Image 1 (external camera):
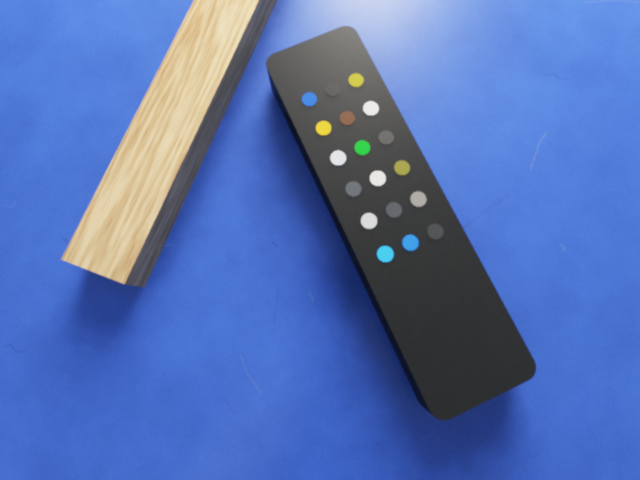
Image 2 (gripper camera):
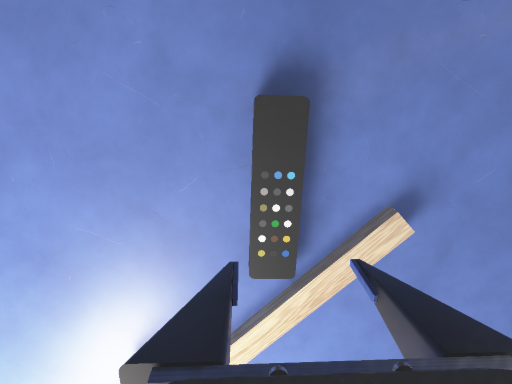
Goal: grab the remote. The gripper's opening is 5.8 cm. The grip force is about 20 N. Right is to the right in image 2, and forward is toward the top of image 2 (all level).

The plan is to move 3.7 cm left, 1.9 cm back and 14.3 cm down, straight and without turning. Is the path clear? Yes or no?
No
